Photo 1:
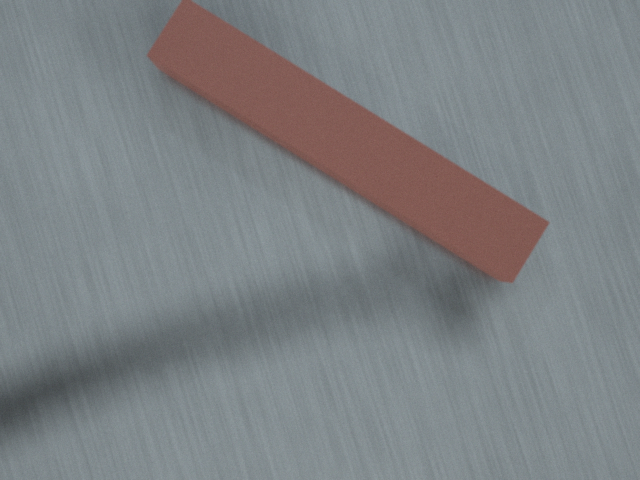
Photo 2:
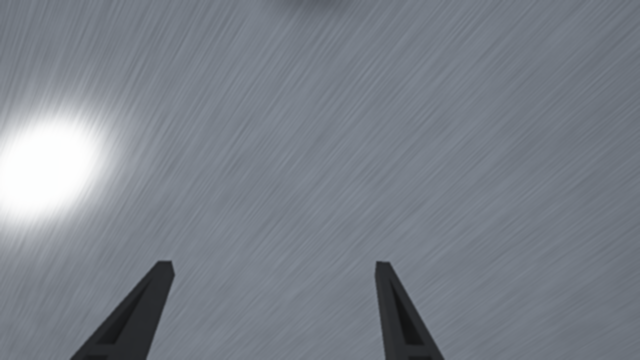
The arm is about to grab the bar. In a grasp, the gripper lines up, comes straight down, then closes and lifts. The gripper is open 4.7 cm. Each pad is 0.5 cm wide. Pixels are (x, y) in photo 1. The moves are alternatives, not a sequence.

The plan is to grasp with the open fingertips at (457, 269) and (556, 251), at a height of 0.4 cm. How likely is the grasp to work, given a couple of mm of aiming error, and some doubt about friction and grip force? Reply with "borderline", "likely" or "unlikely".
unlikely

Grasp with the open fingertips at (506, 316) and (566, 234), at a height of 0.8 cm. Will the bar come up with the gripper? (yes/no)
no

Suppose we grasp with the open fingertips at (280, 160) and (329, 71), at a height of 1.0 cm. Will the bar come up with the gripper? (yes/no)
yes

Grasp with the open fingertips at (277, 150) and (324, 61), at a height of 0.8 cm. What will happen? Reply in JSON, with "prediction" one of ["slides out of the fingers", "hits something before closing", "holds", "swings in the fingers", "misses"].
{"prediction": "holds"}

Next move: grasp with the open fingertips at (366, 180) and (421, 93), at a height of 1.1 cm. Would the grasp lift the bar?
No

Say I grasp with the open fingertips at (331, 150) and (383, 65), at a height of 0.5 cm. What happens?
A finger hits the bar on the way in.
